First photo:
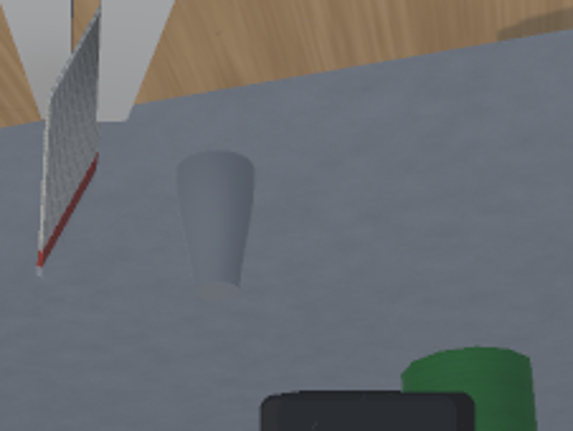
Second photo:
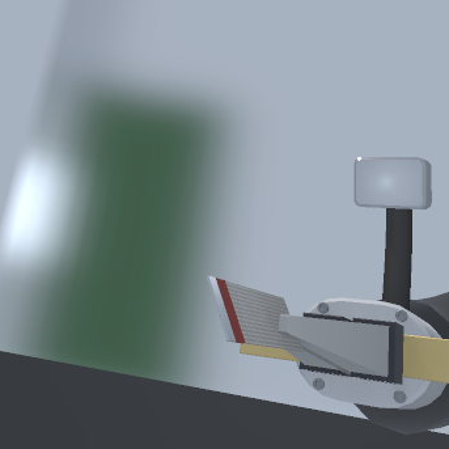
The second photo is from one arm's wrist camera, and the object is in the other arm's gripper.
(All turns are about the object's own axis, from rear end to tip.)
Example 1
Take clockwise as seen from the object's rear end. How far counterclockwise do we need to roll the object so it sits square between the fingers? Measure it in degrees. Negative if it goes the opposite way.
26.1
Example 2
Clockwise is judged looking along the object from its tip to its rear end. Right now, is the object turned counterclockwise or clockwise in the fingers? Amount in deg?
26.1° counterclockwise
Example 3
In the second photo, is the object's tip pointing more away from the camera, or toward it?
Toward
